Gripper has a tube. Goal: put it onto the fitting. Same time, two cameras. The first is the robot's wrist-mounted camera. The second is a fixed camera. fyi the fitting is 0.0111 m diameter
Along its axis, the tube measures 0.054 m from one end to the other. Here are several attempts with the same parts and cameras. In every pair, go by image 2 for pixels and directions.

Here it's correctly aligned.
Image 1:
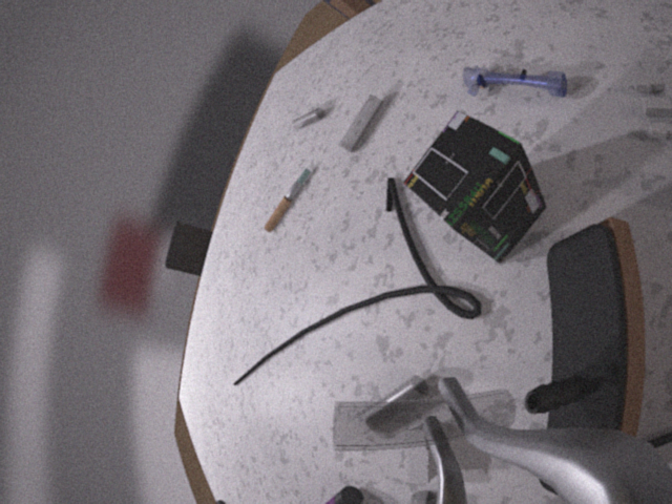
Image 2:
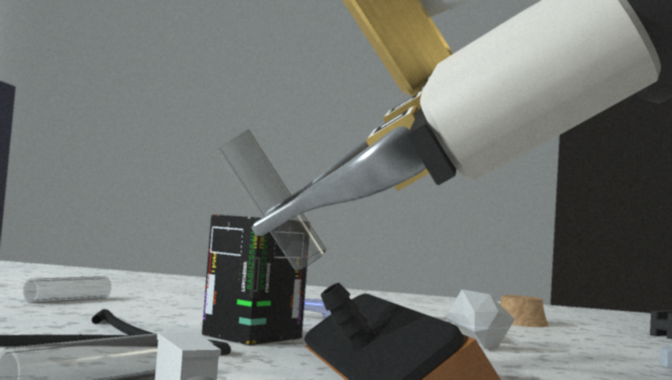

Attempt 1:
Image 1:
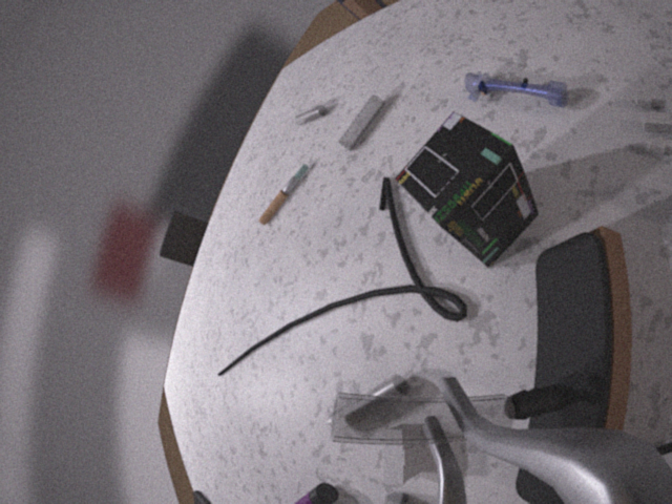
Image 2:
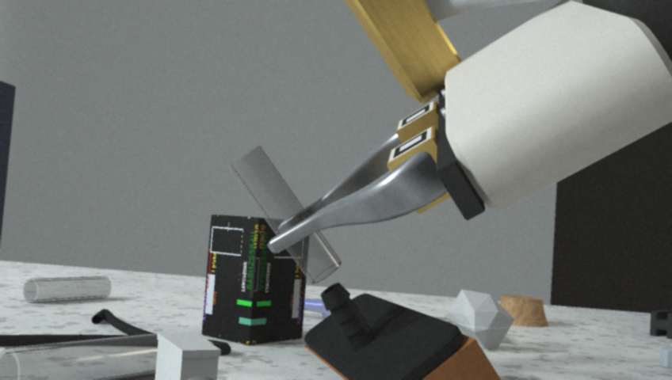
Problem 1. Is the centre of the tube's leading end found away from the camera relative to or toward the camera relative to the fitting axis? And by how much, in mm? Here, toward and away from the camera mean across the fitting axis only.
Toward, 1.1 mm
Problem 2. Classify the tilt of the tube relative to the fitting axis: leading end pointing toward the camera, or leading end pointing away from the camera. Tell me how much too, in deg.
Toward, 1°
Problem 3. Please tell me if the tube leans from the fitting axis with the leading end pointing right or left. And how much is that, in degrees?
Right, 2°
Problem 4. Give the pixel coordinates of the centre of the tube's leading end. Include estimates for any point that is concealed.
x=326, y=273
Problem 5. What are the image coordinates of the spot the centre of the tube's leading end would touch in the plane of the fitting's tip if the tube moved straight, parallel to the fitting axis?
x=335, y=286
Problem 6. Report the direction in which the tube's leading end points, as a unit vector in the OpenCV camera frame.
[0.57, 0.82, 0.10]
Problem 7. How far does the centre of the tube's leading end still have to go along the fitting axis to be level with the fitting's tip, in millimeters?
6.2 mm

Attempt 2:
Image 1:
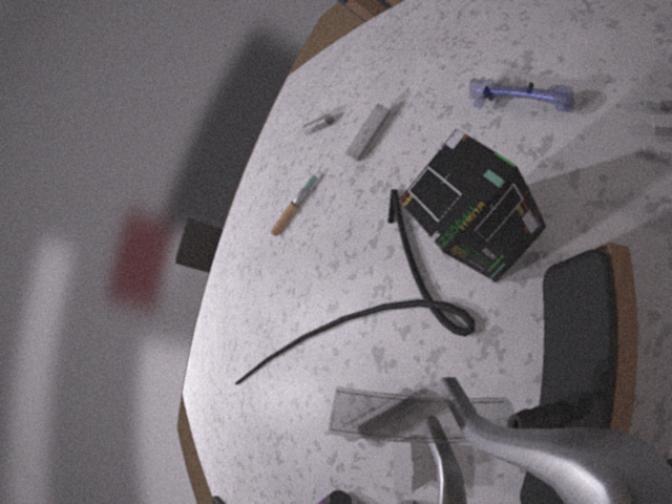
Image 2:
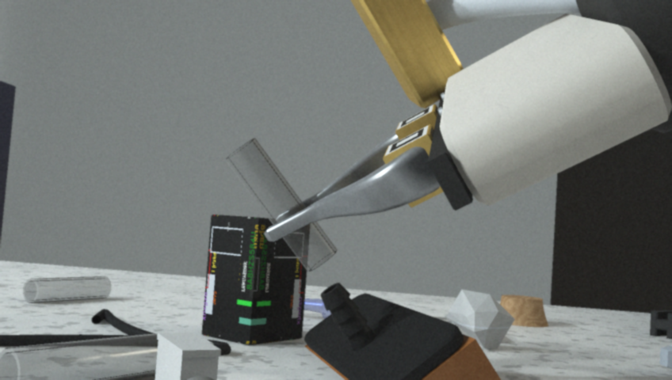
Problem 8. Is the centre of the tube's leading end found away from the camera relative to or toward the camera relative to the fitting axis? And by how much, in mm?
Away, 5.9 mm
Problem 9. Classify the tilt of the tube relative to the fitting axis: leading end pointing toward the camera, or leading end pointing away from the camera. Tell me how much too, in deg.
Toward, 4°
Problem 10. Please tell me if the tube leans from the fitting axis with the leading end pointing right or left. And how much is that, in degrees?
Right, 3°
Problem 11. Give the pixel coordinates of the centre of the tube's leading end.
x=322, y=261
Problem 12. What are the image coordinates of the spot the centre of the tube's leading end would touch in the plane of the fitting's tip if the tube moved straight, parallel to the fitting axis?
x=335, y=281
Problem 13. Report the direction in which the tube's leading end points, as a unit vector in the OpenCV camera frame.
[0.59, 0.81, 0.05]
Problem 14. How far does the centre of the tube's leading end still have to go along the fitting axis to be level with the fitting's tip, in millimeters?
9.4 mm

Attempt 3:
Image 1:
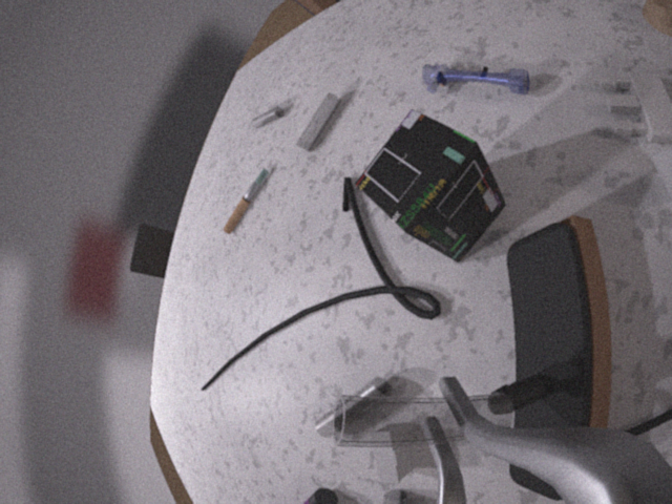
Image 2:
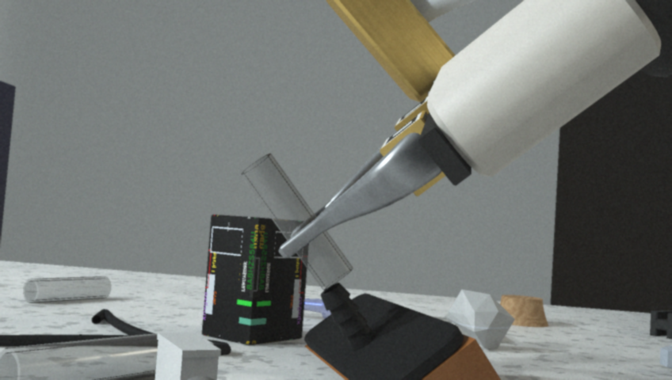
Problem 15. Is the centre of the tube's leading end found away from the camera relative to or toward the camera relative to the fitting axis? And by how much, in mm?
Toward, 1.7 mm
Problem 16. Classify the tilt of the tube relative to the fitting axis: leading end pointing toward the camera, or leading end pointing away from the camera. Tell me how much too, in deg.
Toward, 8°
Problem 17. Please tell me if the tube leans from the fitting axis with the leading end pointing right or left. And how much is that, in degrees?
Right, 3°
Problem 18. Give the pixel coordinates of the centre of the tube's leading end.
x=338, y=279
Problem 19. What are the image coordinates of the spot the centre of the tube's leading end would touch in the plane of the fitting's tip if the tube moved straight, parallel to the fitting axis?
x=341, y=283
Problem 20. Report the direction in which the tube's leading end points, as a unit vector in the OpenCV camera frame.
[0.58, 0.81, -0.02]
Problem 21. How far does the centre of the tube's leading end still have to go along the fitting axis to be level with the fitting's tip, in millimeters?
1.8 mm

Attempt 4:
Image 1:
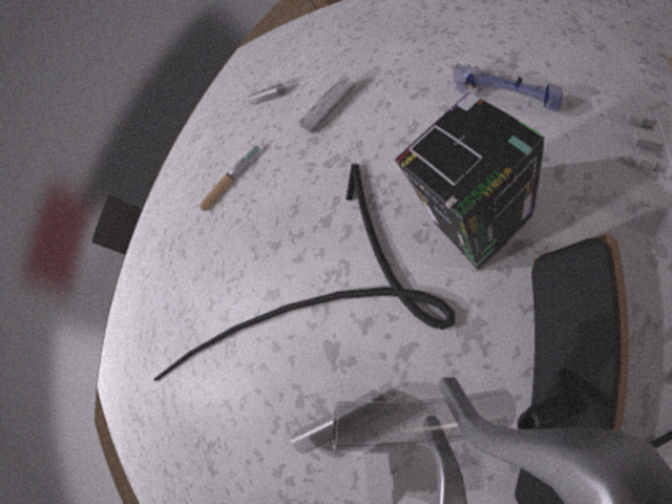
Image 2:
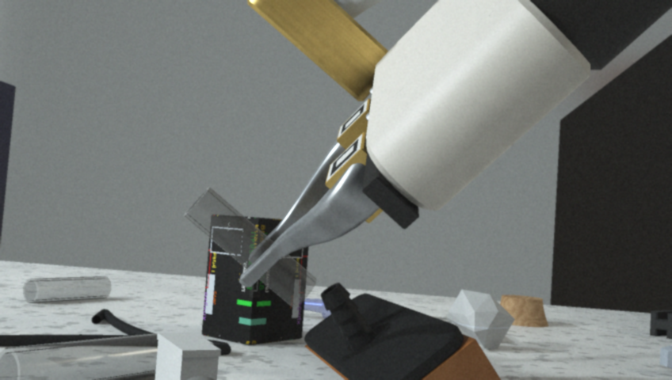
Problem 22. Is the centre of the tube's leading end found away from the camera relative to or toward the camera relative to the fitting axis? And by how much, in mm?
Away, 3.5 mm
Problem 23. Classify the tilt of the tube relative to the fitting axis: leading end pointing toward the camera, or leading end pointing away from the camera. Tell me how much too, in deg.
Away, 4°
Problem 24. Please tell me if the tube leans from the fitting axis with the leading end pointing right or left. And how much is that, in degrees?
Right, 16°
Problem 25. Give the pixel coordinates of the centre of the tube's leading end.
x=304, y=292
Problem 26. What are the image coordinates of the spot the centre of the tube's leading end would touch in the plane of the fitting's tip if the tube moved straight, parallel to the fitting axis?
x=309, y=300
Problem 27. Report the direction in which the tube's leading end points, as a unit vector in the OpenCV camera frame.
[0.73, 0.66, 0.20]
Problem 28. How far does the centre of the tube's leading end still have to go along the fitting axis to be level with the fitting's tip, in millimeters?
3.6 mm

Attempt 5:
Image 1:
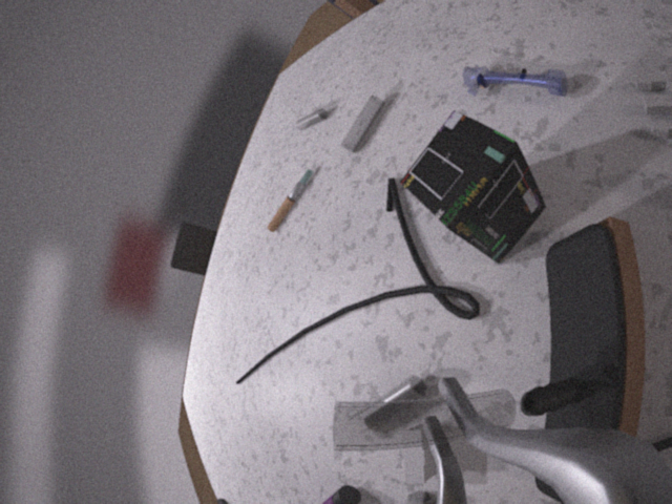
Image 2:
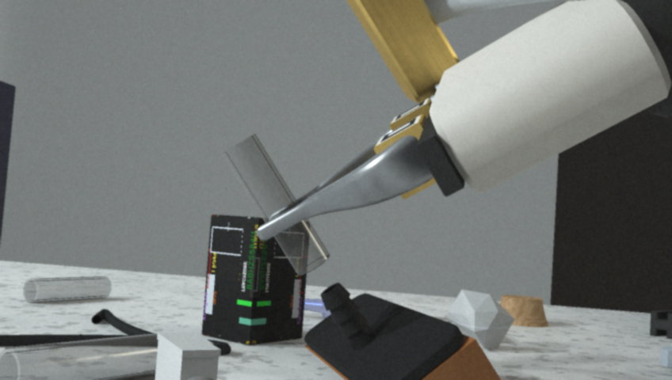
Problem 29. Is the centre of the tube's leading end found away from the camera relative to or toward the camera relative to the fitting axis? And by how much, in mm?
Away, 0.1 mm
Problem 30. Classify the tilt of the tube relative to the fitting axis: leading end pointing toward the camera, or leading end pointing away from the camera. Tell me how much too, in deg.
0°
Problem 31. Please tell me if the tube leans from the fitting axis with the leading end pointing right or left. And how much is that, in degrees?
Left, 1°
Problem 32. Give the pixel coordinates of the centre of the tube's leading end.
x=314, y=265
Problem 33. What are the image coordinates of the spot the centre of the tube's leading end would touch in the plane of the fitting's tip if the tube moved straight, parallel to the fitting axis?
x=329, y=289
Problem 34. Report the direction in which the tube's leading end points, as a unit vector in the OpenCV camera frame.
[0.51, 0.85, 0.12]
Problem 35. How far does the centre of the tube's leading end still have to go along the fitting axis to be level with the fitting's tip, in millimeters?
11.1 mm
